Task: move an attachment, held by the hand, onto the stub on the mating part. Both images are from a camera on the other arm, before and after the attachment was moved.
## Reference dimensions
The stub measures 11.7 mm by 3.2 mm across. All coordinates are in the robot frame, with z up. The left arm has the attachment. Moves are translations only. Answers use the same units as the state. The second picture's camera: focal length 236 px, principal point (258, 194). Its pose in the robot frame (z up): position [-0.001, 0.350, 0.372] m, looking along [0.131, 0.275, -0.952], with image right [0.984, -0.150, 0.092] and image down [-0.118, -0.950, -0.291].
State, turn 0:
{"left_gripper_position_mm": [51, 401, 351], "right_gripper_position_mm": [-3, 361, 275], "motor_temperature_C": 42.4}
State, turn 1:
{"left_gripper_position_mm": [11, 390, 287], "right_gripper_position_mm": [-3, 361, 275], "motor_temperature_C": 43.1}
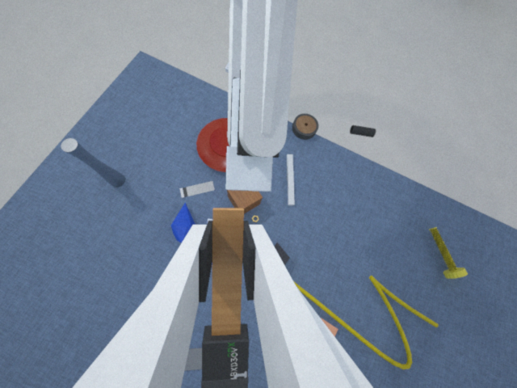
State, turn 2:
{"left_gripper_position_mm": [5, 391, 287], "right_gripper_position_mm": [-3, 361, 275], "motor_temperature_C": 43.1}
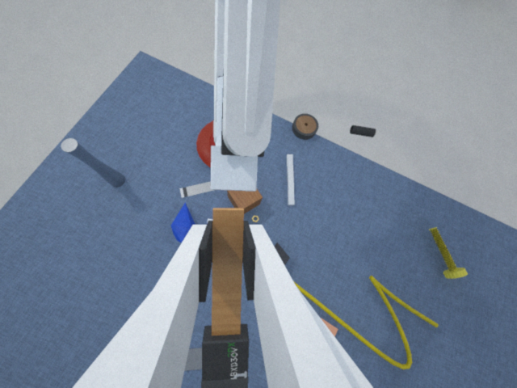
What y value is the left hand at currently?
391
